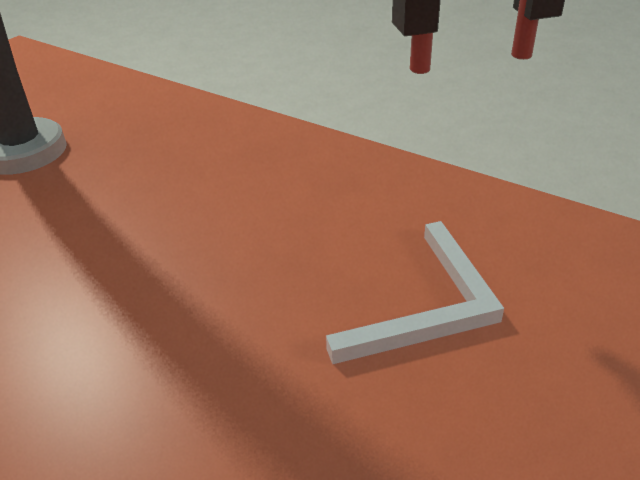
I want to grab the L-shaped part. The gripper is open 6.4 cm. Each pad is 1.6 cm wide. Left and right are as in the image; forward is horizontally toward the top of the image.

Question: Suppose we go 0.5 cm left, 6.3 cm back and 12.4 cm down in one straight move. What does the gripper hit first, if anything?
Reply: Nothing
